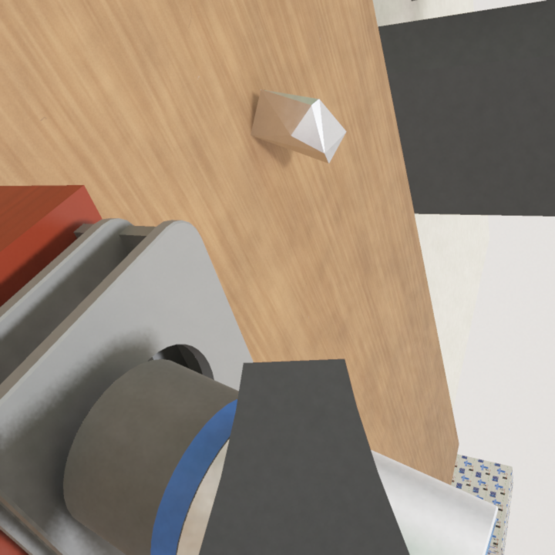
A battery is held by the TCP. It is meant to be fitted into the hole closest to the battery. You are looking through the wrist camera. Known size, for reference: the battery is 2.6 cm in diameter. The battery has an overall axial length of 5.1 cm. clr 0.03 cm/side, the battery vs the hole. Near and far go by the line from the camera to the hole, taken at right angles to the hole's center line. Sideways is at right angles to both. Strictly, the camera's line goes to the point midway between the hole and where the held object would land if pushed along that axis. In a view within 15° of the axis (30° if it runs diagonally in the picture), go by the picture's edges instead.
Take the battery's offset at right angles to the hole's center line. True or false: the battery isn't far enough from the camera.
True

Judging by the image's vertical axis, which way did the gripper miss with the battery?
Down

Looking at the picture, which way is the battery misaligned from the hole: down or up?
Down

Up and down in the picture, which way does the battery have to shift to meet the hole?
Up

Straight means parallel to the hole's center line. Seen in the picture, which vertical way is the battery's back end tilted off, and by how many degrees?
Down, 10°

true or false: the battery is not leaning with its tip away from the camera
true

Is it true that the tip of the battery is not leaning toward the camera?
No
